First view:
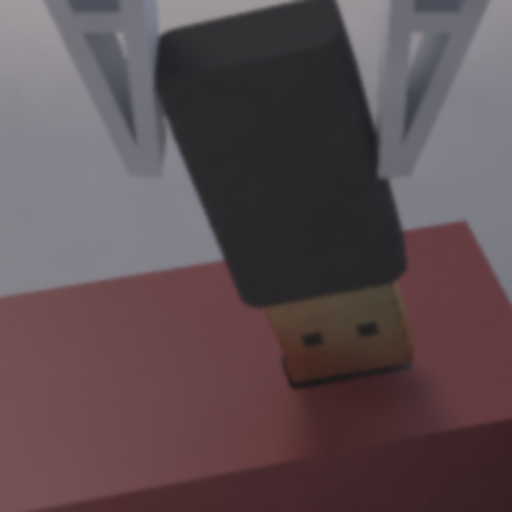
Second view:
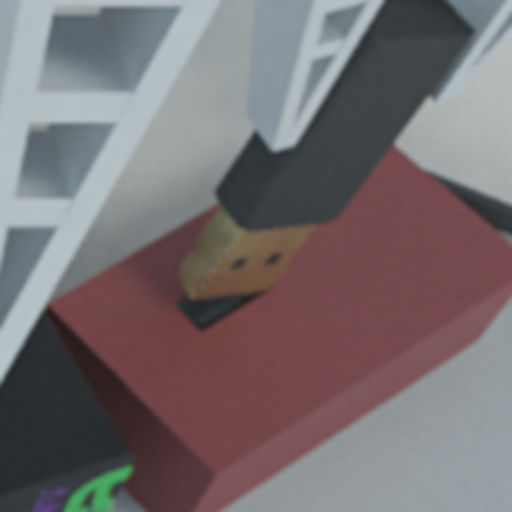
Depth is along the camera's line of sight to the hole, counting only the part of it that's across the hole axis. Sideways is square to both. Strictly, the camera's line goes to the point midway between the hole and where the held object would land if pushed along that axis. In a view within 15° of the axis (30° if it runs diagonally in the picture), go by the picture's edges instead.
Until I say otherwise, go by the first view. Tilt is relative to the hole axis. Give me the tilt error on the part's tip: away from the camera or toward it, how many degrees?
Away from the camera, 4°

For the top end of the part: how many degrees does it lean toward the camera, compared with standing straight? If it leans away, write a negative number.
+4°

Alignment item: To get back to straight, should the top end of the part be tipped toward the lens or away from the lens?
The top end should be tipped 4° away from the lens.

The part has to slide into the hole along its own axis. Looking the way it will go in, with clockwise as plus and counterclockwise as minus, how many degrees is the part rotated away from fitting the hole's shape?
+14°

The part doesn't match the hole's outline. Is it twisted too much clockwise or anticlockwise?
clockwise

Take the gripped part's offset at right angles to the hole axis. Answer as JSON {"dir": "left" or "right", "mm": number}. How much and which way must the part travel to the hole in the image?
{"dir": "left", "mm": 1}

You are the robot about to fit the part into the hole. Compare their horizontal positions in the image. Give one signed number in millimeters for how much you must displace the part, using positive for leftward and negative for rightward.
+1 mm

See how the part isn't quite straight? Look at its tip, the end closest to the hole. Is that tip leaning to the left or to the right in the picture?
Right

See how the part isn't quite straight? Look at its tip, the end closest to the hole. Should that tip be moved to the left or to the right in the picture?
Left

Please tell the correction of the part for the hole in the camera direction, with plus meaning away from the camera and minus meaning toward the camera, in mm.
+1 mm

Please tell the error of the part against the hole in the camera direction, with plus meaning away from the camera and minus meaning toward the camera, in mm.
-1 mm
